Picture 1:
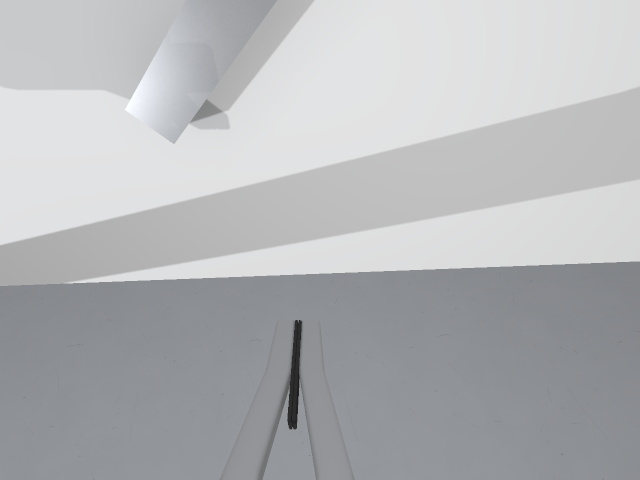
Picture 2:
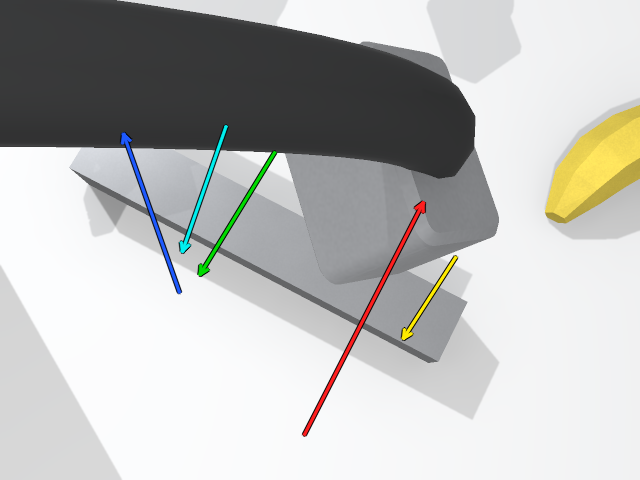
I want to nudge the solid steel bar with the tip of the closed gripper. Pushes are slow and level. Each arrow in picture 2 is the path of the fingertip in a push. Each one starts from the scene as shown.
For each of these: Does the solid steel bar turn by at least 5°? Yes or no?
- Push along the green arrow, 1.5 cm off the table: Yes
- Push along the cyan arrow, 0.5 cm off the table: Yes
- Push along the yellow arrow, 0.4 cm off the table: Yes
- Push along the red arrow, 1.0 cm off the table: Yes
